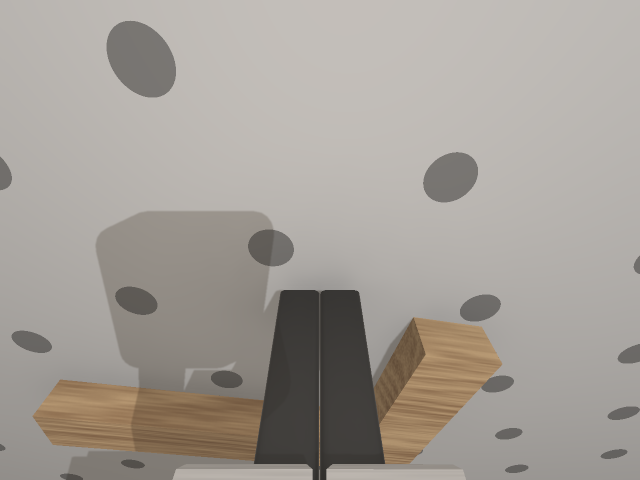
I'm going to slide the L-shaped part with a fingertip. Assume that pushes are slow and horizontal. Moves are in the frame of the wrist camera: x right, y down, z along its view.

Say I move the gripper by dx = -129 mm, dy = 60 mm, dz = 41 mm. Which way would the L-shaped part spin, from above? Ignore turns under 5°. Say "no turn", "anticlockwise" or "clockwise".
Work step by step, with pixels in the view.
The push goes from (319, 315) to (30, 425).
In the view, it goes mostly left.
The center of mass is at (289, 419). Projected to the push's height, it's at (290, 412).
The push's line passes above the center of mass.
Pushing left, above the center of mass, turns it counterclockwise.
Answer: anticlockwise
